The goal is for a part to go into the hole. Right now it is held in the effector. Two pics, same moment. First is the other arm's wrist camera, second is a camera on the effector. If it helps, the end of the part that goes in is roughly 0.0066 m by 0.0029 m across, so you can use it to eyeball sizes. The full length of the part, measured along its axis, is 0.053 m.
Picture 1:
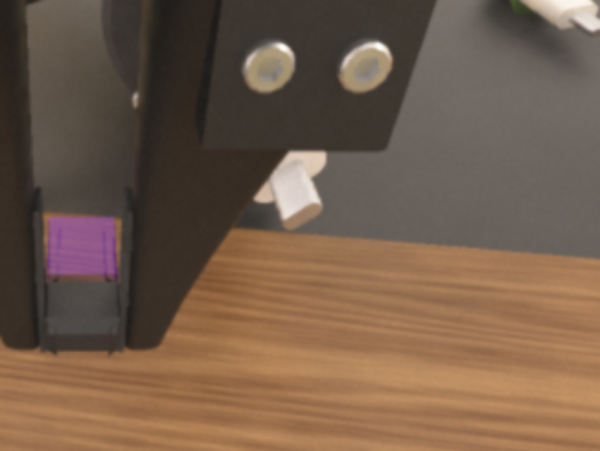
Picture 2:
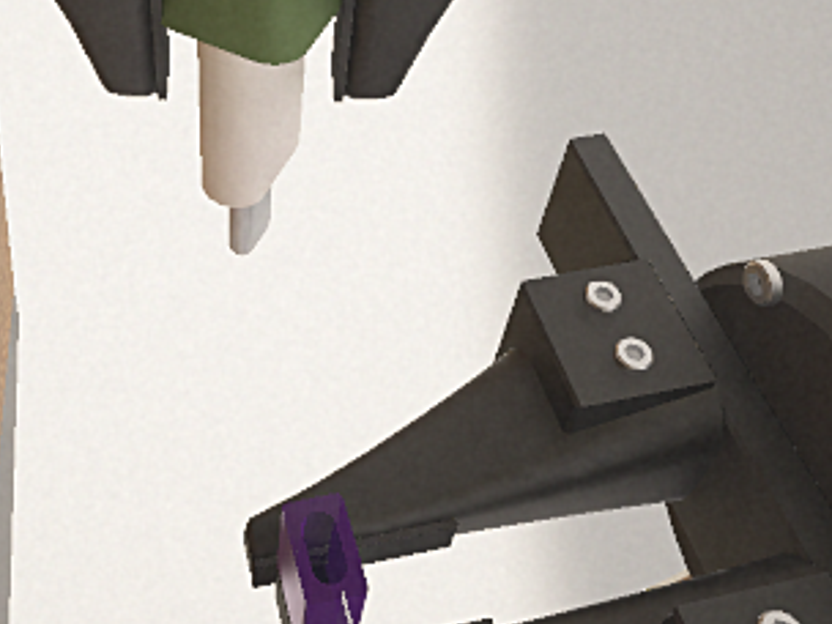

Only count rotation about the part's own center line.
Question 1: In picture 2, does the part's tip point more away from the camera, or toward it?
Away

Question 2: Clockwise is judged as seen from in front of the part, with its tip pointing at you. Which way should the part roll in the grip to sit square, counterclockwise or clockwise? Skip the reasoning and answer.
Clockwise
